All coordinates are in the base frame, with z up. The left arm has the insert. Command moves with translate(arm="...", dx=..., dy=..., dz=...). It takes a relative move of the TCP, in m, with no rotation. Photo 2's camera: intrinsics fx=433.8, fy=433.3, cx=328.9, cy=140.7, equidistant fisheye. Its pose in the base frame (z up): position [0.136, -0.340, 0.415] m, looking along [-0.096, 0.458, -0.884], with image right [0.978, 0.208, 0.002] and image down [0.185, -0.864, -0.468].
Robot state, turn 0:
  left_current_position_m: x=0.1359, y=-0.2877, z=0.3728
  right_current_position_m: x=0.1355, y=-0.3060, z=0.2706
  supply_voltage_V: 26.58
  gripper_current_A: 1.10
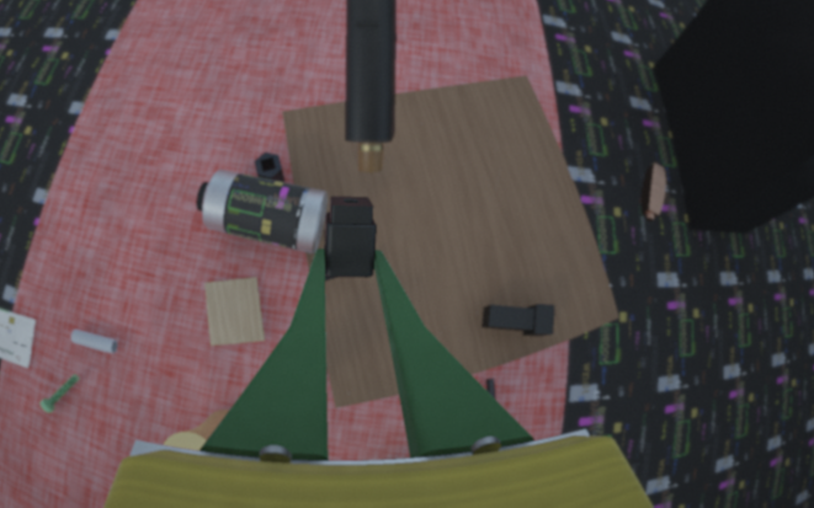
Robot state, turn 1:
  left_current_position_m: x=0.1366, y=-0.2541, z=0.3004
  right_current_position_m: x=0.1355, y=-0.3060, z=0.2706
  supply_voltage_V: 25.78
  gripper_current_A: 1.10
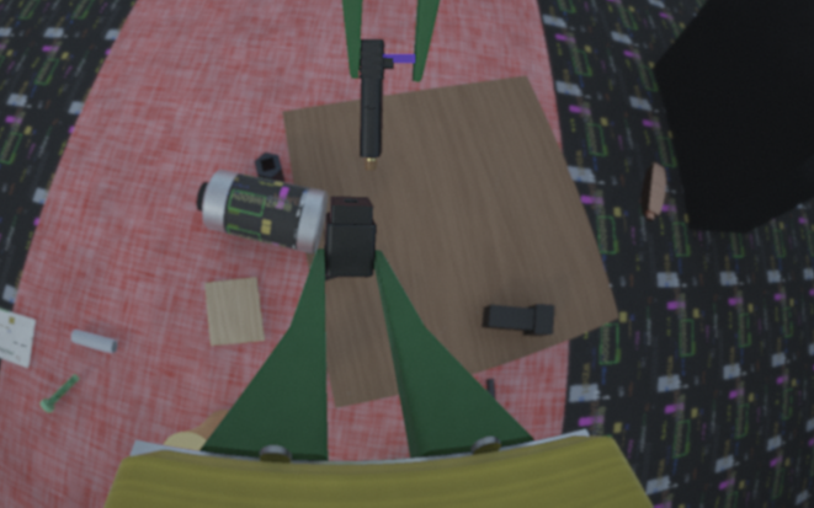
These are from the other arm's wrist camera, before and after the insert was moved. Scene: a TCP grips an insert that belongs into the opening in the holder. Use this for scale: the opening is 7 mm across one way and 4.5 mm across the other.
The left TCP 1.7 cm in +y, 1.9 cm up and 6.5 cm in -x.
translate(arm="left", dx=-0.0650, dy=0.0170, dz=0.0190)
